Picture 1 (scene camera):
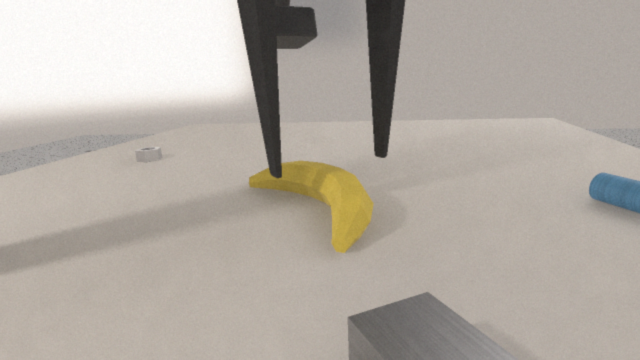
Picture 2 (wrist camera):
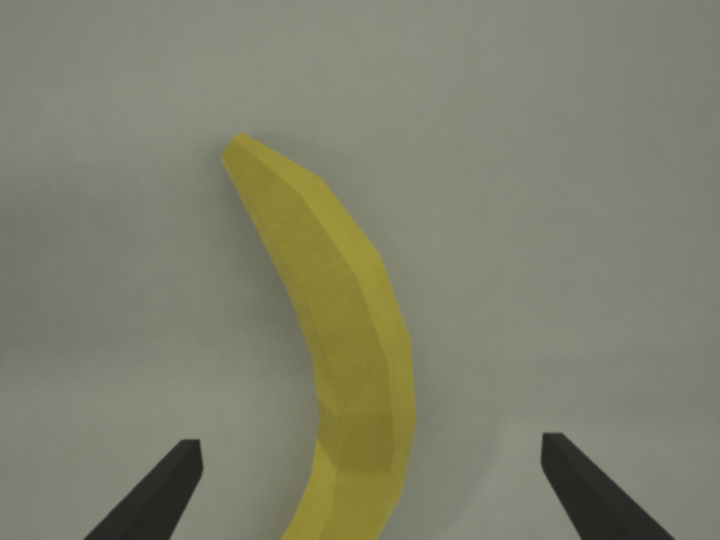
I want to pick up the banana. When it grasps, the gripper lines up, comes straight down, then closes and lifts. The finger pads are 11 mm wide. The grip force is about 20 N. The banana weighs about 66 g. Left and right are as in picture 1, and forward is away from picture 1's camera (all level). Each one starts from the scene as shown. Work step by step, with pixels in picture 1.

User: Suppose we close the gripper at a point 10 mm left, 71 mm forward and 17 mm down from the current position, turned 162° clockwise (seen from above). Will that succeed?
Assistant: Open fingertips: (285, 176) and (348, 157)
Their height above the table: 10 mm
Way in: a finger hits the banana at (288, 163).
Answer: No.

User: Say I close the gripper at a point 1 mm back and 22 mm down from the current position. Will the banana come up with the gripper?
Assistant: Open fingertips: (281, 207) and (379, 184)
Their height above the table: 5 mm
Way in: clear.
The fingers overlap it by 20 mm from their tips.
Width at the pads: 29 mm
Once gripped, the pads press on it about 5° from head-on.
Weight: about 66 g
Center of mass: (321, 188), 10 mm horizontally from the middle of where it's gripped
The pads can hold that.
Answer: Yes
